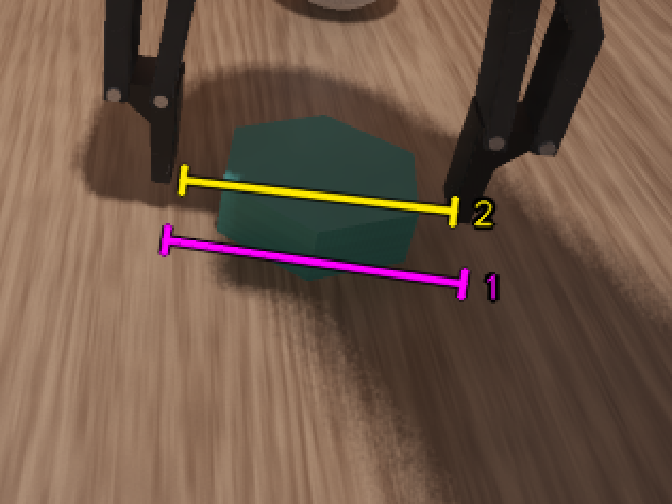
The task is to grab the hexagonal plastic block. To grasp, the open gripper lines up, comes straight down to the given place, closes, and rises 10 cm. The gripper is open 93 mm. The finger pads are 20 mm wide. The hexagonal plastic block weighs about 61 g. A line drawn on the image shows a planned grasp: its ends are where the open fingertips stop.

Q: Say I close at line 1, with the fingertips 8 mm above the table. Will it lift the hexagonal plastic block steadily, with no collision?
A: No.
